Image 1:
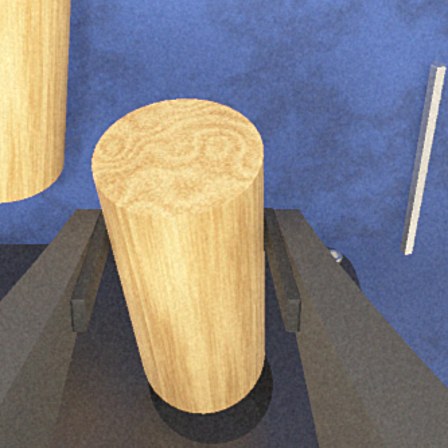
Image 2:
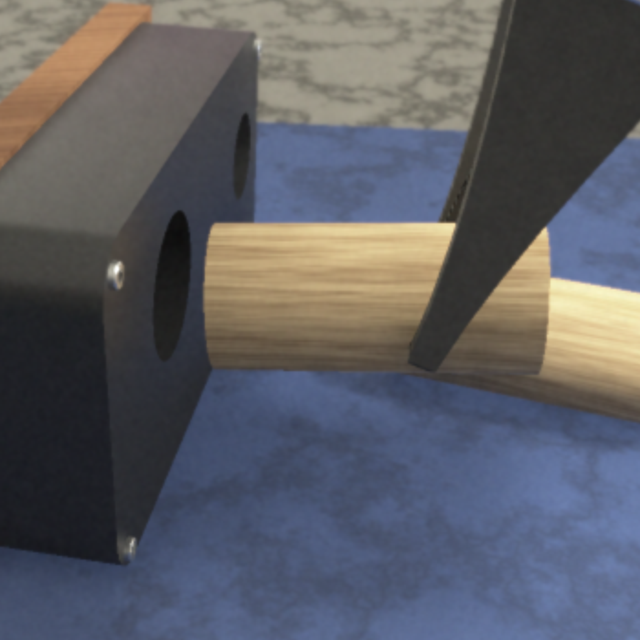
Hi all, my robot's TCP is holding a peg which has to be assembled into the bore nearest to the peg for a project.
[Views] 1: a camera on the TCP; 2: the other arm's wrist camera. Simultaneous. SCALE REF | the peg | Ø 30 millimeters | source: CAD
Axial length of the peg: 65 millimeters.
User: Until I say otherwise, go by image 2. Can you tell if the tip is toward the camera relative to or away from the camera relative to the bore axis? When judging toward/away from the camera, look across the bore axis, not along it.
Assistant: away
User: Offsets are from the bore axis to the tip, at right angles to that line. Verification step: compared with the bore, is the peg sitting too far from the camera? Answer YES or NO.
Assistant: YES
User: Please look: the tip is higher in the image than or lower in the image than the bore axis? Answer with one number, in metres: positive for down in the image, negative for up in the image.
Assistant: 0.0010
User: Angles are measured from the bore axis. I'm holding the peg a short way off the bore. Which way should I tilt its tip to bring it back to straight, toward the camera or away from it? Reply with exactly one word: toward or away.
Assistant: away
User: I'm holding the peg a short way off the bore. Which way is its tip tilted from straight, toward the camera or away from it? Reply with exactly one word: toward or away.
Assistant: toward
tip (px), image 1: x=203, y=347
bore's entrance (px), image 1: x=210, y=377
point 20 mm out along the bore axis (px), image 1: x=212, y=327
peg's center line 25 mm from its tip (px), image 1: x=195, y=287
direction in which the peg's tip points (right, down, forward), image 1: [0.08, 0.81, 0.59]
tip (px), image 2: x=216, y=296
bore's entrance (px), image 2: x=173, y=286
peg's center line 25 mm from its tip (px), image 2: x=337, y=297
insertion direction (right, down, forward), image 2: [-0.98, -0.13, 0.14]
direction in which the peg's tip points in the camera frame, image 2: [-0.99, -0.02, 0.12]
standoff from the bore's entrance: 0.0086 m
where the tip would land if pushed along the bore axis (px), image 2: x=175, y=292
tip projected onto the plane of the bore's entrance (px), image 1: x=202, y=368
